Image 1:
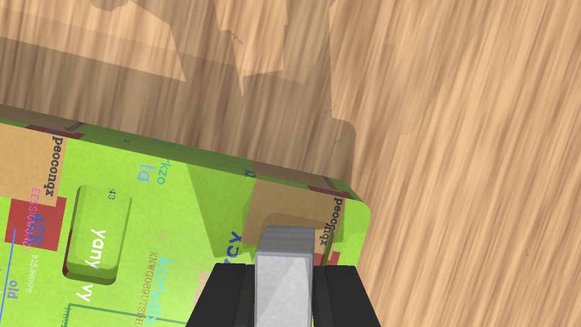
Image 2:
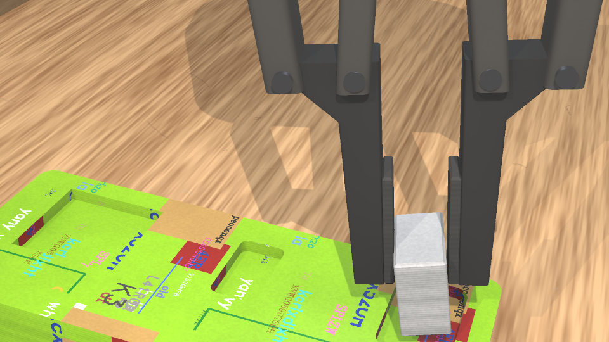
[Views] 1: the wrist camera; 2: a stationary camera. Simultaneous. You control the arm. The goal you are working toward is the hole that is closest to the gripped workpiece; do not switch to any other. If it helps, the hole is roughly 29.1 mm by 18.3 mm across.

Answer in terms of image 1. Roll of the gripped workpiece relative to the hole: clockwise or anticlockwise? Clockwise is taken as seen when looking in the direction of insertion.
Anticlockwise

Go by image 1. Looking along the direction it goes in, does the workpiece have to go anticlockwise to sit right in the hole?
No

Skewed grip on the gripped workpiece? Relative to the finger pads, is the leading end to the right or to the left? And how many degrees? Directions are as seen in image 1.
4 degrees right

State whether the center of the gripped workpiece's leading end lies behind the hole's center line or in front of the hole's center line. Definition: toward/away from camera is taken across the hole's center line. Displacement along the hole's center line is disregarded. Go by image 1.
In front

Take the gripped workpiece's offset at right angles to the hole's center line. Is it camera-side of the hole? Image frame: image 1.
Yes.

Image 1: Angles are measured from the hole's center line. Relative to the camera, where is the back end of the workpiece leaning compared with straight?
Toward the camera

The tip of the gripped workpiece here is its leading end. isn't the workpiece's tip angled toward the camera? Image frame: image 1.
no

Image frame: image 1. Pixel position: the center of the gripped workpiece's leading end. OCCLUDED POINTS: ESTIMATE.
(289, 269)

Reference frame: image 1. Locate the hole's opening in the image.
(287, 271)

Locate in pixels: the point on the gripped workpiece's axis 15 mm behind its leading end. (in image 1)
(284, 294)

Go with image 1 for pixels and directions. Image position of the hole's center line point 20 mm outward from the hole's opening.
(299, 310)

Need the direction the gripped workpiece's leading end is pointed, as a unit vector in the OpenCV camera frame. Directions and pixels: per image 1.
[0.07, -0.17, 0.98]

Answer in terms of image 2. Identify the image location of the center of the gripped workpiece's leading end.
(425, 307)

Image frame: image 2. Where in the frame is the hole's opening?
(423, 315)

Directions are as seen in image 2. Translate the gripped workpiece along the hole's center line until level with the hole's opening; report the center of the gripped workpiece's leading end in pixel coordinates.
(424, 312)

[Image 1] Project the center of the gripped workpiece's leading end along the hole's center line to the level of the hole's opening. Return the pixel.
(288, 267)

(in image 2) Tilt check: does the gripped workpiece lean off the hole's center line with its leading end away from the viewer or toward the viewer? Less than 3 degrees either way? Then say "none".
none

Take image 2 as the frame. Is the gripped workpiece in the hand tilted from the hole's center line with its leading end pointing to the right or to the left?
Right
